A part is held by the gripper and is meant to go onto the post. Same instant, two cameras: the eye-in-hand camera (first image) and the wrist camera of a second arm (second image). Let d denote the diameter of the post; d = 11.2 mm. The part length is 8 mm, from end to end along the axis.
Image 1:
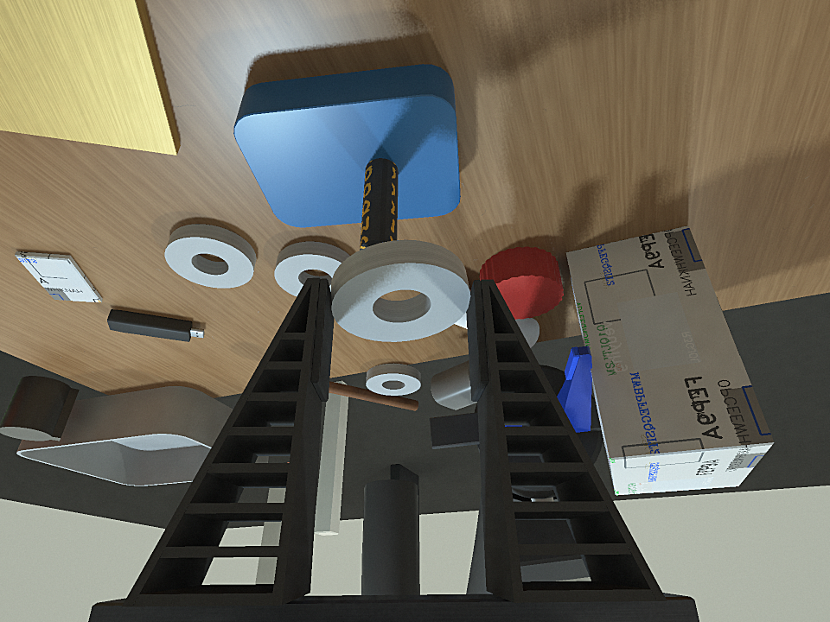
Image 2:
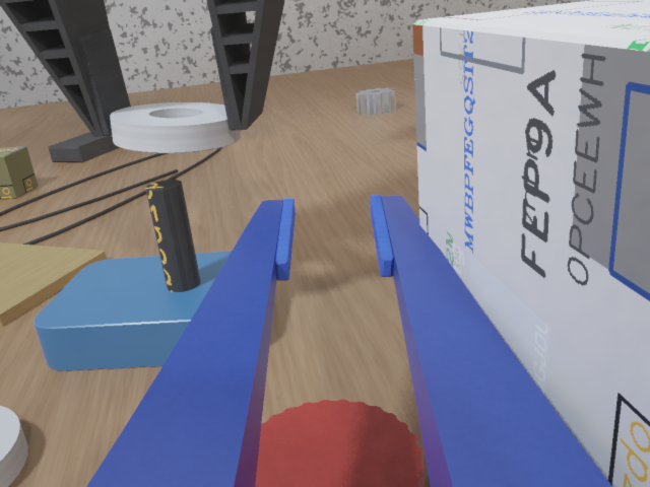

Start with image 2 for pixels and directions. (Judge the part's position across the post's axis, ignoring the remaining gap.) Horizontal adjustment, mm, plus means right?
-7 mm
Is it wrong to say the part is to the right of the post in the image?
No
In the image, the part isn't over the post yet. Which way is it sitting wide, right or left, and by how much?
Right, 7 mm
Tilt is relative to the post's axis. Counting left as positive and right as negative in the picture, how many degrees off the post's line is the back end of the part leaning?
-6°
